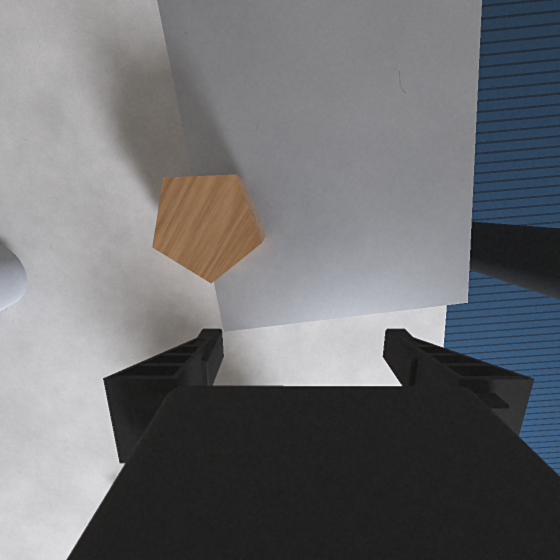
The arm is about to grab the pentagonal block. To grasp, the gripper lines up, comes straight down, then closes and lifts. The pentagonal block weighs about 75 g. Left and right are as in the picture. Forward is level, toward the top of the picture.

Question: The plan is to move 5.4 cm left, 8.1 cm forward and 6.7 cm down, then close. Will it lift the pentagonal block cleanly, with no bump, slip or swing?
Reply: Yes.

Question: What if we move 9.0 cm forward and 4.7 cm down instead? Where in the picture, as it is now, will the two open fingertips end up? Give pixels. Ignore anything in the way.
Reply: [232, 154] and [368, 154]

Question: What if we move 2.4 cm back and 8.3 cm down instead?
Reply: [246, 319] and [342, 319]

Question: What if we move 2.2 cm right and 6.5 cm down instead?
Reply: [273, 298] and [381, 298]

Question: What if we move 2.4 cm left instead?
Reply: [172, 343] and [332, 343]

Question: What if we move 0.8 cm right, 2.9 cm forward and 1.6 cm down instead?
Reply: [243, 274] and [394, 274]

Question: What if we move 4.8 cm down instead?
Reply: [238, 306] and [356, 306]

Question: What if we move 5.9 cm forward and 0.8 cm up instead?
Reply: [210, 214] and [406, 213]

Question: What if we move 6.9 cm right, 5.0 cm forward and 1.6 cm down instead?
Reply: [369, 231] and [527, 231]
